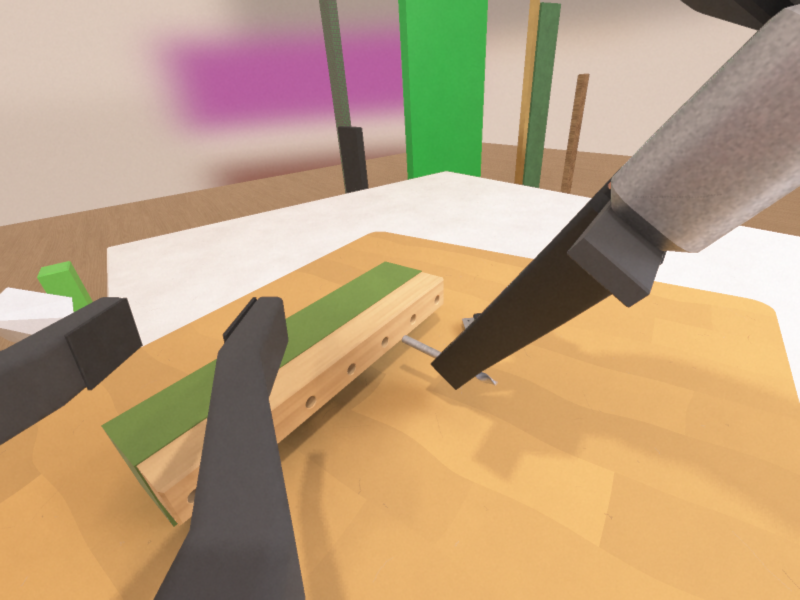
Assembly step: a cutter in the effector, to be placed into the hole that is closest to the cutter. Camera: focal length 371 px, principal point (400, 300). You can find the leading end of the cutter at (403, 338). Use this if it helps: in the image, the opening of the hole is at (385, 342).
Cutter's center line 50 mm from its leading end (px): (479, 375)
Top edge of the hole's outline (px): (387, 337)
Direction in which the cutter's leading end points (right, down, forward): [-0.80, -0.34, 0.49]
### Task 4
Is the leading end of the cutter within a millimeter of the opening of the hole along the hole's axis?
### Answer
No
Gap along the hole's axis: 10.0 mm
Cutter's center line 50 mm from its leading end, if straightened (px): (480, 368)
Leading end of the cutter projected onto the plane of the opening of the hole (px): (390, 333)
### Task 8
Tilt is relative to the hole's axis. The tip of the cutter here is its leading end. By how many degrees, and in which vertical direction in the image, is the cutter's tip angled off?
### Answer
4° up
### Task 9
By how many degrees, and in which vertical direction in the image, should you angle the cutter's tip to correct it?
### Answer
4° down
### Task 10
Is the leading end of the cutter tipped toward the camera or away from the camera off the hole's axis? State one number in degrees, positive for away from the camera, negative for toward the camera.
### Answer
-4
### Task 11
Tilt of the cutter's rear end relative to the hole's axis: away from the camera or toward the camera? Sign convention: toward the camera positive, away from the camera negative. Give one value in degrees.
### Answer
-4
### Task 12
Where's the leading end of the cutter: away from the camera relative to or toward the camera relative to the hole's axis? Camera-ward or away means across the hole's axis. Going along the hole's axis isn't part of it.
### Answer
Away
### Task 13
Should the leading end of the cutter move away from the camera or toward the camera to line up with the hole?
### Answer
Toward
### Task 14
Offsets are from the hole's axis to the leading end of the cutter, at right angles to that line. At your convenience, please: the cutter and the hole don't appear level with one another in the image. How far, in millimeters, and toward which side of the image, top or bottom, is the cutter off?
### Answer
Toward the top, 6.0 mm
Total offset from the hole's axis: 6.3 mm
